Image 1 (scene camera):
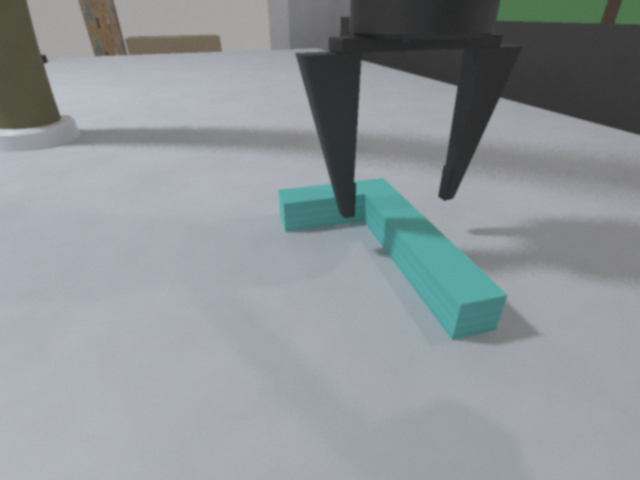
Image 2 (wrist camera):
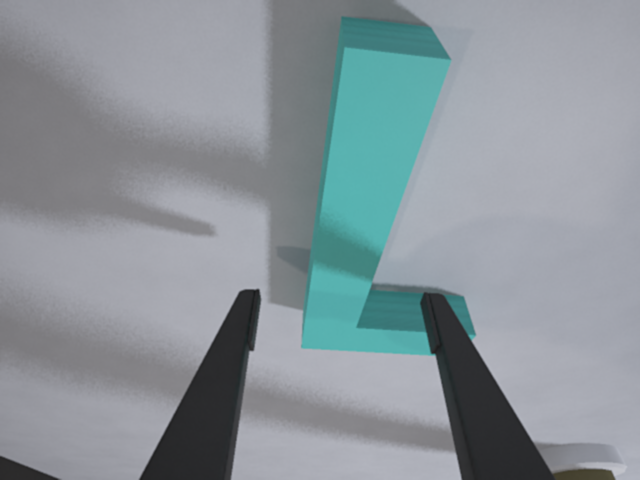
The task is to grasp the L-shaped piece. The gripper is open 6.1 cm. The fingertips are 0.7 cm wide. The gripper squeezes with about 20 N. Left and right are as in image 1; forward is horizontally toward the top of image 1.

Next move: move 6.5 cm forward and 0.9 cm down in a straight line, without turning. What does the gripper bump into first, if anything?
The L-shaped piece
